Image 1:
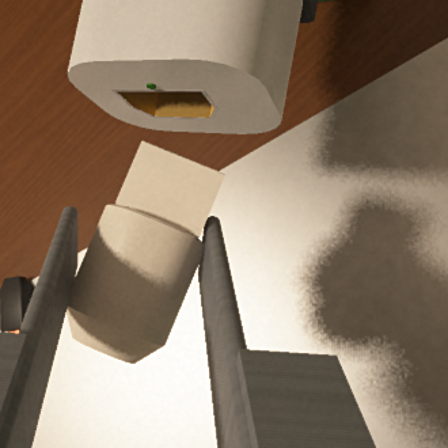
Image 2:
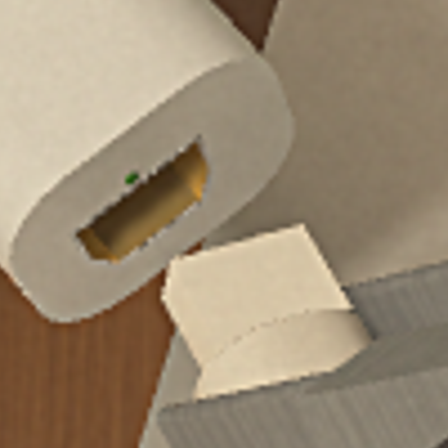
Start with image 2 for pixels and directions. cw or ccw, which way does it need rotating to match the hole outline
ccw
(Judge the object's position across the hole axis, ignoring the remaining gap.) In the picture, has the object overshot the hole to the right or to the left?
It has overshot to the right.
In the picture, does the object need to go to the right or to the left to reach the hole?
It needs to go to the left.
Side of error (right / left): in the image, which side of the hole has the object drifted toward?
Right
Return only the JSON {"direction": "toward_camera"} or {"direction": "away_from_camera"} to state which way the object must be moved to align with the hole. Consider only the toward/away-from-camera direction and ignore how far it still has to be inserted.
{"direction": "toward_camera"}
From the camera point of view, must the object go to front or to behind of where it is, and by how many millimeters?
To front, 5.8 mm
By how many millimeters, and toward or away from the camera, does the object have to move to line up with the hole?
5.8 mm toward the camera.
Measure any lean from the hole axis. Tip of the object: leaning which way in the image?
Right
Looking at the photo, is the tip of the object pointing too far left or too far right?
It's pointing too far right.
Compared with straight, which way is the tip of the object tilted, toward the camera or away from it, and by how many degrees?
Away from the camera, 6°
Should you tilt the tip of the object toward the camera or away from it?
toward
